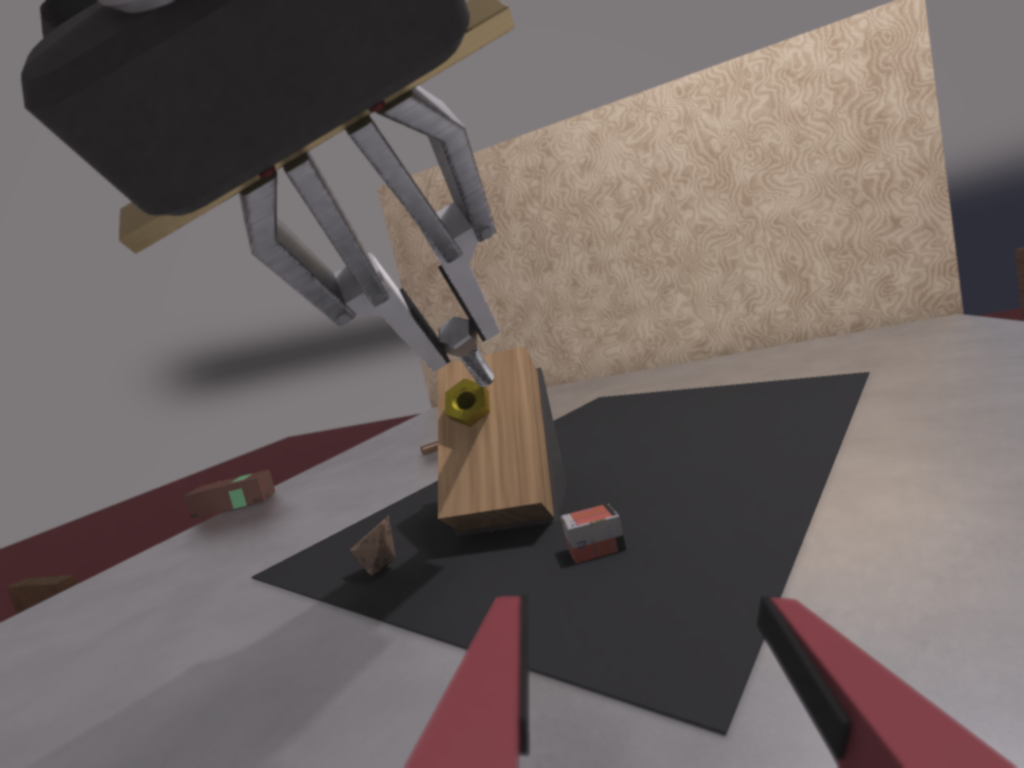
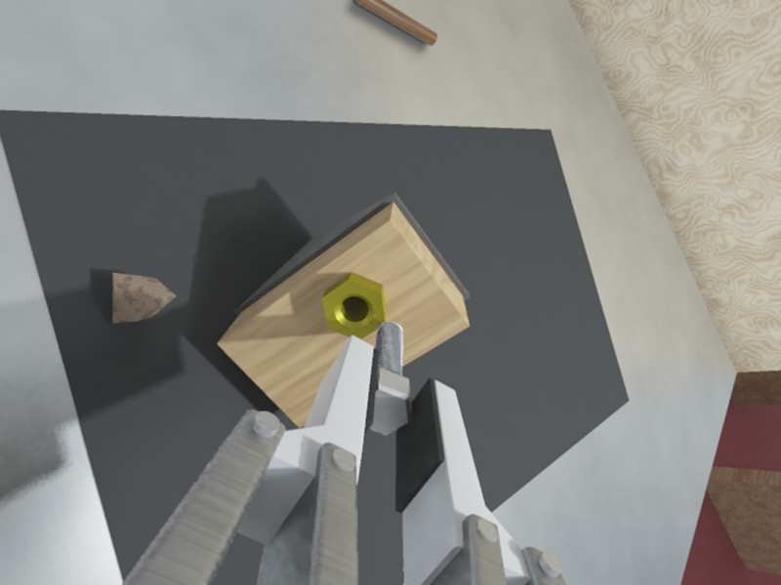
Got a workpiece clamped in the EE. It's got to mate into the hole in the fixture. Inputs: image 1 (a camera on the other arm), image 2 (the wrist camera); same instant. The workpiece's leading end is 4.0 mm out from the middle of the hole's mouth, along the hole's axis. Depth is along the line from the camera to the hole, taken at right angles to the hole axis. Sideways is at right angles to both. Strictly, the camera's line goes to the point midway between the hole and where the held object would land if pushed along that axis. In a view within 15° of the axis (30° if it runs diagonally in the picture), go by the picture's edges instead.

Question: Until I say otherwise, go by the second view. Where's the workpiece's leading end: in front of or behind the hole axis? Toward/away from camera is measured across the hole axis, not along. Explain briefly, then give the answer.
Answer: The second view: tip at (390, 332), hole at (354, 311)
The first view: tip at (485, 378), hole at (464, 399)
Let g be the gap along the axis, d the offset away from the second view's camera, and s the offset to the right in the second view
s ≈ 14.6 mm
In the second view it looks 4.1 mm out along the axis: 0.45 g + 0.89 d - 0.08 s = 4.1
In the first view it looks 1.4 mm out along the axis: 0.56 g - 0.81 d + 0.17 s = 1.4
Solving: g = 3.8 mm, d = 4.0 mm
So: Behind

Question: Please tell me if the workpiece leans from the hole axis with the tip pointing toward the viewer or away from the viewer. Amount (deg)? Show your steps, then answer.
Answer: Tip at (390, 332)
30 mm back along its center line: (385, 379)
If it were straight, that would be at (385, 378)
The difference has a component of 1.3 px away from the viewer
At about 2.72 px/mm, that's 1.3 / 2.72 = 0.5 mm
Its rear end leans asin(0.5 / 30) = 1° that way, so its tip points toward the viewer
So: Toward, 1°

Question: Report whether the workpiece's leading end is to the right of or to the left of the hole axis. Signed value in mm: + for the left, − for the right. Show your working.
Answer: Tip at (390, 332), hole at (354, 311)
Gap along the axis ≈ 4.0 mm
Pushed straight in, it lands at (390, 327)
Its miss has a component of 39.1 px to the right
Scale that way ≈ 2.67 px/mm
Offset = 39.1 / 2.67 = 14.6 mm
So: -14.6
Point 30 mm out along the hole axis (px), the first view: (442, 371)
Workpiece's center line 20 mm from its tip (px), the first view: (473, 359)
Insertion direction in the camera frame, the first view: [0.27, 0.46, 0.85]
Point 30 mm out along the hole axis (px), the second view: (342, 352)
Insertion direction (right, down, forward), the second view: [0.05, -0.40, 0.91]
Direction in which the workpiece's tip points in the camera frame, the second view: [0.06, -0.42, 0.91]
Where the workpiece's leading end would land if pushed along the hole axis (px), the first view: (487, 382)

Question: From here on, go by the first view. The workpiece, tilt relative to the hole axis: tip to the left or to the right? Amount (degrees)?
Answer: 0°

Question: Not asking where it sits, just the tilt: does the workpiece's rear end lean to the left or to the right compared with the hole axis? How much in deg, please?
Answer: 0°
